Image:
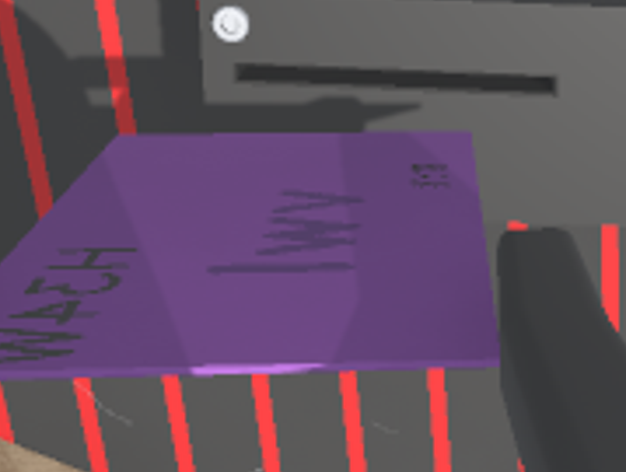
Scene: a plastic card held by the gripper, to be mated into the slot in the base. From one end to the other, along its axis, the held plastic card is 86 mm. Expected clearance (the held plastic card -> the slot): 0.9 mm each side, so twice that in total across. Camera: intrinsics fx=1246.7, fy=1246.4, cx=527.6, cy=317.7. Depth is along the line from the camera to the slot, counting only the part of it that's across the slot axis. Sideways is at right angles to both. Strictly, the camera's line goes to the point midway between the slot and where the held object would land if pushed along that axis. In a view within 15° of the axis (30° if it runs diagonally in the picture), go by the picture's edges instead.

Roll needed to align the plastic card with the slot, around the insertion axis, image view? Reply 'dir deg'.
cw 2.4
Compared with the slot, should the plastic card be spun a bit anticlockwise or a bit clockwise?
clockwise
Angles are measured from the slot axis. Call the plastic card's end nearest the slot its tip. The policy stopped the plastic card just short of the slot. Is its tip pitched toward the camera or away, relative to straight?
Its tip is pitched away from the camera.
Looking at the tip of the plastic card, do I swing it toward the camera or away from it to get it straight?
Toward
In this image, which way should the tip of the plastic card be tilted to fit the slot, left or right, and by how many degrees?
Right, 1.5 degrees
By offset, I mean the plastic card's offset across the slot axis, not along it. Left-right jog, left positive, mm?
-12.0 mm
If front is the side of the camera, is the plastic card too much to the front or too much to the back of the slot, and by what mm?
Too much to the back, 6.7 mm.
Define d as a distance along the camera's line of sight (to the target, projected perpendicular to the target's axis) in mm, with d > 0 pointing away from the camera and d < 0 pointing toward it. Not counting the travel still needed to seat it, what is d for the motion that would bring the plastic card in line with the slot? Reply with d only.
-6.7
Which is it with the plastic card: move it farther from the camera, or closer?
Move it closer to the camera, 6.7 mm.
